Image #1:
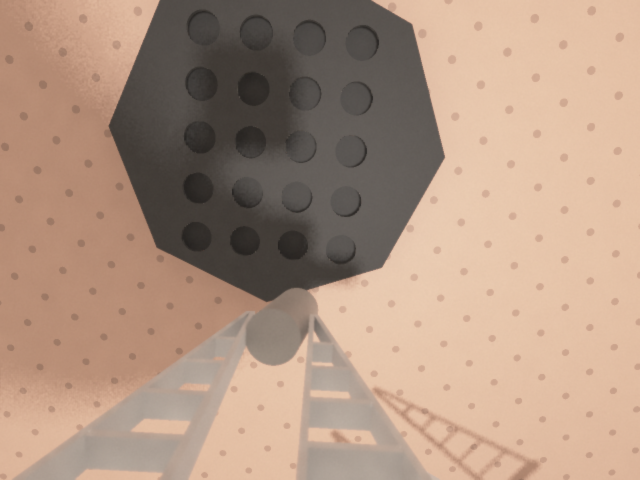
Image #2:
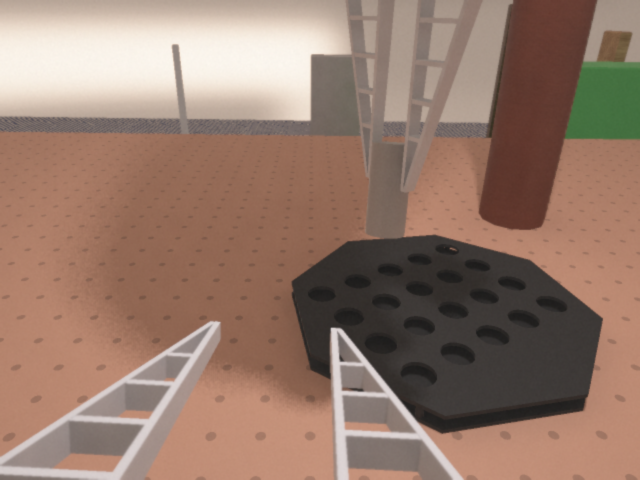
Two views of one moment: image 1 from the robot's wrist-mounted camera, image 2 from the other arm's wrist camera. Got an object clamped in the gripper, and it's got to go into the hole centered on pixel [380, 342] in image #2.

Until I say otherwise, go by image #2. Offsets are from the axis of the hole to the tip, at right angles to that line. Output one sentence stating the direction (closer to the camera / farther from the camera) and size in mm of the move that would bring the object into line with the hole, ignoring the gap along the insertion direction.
Move it 18 mm farther from the camera.
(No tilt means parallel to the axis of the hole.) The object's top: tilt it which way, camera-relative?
Toward the camera.
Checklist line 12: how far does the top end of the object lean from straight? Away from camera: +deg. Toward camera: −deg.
11°
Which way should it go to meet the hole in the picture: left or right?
Right
